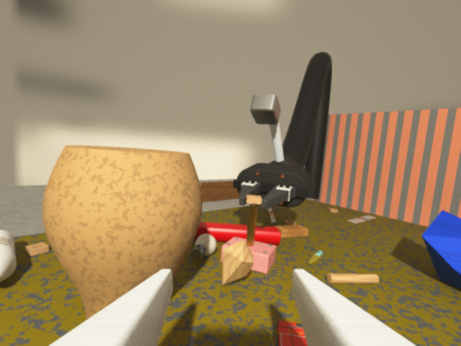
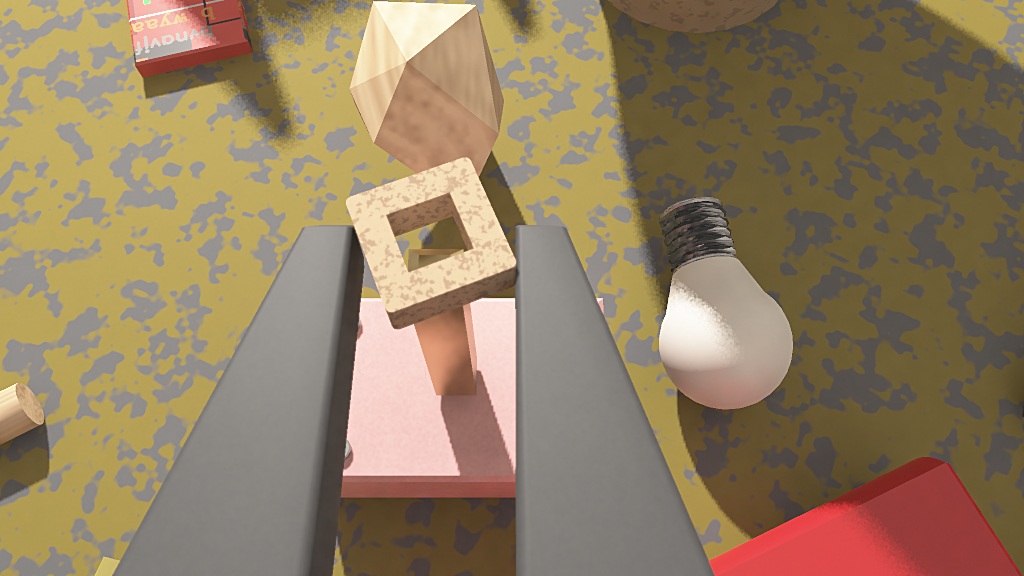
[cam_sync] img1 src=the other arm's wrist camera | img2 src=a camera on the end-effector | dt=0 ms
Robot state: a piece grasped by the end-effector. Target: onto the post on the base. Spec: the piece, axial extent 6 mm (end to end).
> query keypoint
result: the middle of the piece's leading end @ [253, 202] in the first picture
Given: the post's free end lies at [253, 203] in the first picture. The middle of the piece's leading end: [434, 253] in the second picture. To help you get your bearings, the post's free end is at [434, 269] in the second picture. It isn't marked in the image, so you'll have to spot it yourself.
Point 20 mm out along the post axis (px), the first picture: [255, 186]
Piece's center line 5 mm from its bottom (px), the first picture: [253, 197]
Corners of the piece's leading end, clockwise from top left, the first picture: [245, 200], [260, 201], [261, 204], [246, 203]
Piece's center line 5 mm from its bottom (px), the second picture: [430, 236]
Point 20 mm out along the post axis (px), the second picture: [417, 193]
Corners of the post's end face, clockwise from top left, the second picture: [418, 254], [450, 254], [449, 283], [417, 283]
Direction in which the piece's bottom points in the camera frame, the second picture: [0.00, 0.39, 0.92]
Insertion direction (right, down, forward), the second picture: [0.00, 0.39, 0.92]
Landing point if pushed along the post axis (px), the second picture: [435, 260]
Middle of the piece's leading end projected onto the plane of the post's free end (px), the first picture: [253, 203]
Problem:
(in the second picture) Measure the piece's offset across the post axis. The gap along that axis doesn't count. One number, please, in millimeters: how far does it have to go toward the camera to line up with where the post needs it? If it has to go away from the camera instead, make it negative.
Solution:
+1 mm
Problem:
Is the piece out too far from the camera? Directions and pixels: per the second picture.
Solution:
Yes
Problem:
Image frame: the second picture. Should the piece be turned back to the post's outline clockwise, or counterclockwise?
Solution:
clockwise
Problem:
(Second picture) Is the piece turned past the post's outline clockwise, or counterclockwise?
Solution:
counterclockwise
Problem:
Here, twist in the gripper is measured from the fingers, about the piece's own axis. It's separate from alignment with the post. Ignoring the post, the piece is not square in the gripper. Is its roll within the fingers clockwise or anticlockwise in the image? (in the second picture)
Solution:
Anticlockwise
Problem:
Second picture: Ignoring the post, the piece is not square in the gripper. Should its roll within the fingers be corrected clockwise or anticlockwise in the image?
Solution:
Clockwise
